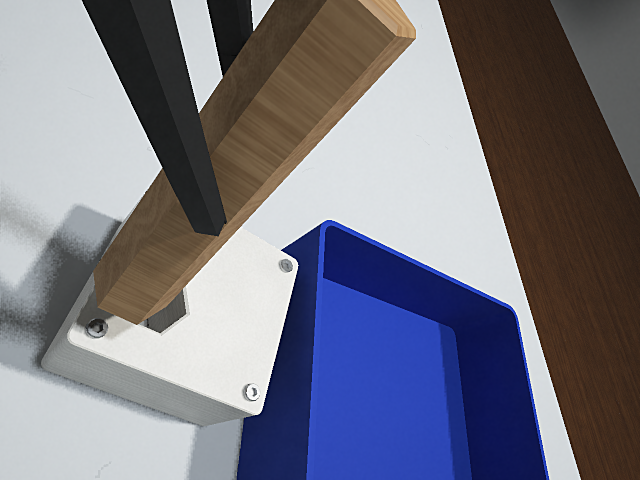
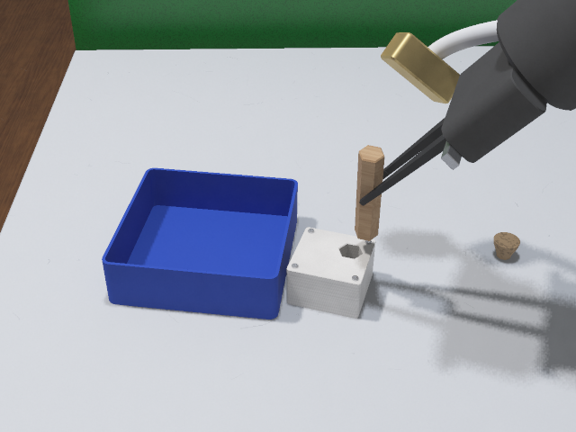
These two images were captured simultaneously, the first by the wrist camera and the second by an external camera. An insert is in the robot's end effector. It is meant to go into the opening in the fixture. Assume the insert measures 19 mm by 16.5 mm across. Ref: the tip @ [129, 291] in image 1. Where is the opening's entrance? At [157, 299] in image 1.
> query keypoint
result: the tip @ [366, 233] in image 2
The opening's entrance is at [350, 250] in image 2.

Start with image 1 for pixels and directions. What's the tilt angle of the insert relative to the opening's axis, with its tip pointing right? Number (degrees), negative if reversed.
-1

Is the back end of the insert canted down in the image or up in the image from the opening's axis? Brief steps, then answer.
Tip at [129, 291]
50 mm back along its center line: [234, 159]
If it were straight, that would be at [225, 200]
The difference has a component of 47.4 px up in the image
At about 4.63 px/mm, that's 47.4 / 4.63 = 10.2 mm
Its back end leans asin(10.2 / 50) = 12° that way, so its tip points down in the image
=> Up

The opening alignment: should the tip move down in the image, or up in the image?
Up

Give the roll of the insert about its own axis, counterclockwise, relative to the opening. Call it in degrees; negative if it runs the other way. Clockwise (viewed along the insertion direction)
-1

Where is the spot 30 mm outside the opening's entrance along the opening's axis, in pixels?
[202, 262]

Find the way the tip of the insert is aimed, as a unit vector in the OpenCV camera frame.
[-0.63, 0.55, 0.56]

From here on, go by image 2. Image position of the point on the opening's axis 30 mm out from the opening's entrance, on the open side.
[353, 220]

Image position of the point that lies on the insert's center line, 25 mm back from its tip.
[367, 211]

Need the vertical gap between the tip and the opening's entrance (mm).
14.5

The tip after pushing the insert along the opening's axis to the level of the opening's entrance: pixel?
[365, 247]

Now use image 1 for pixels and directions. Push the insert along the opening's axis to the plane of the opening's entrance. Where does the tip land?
[112, 307]
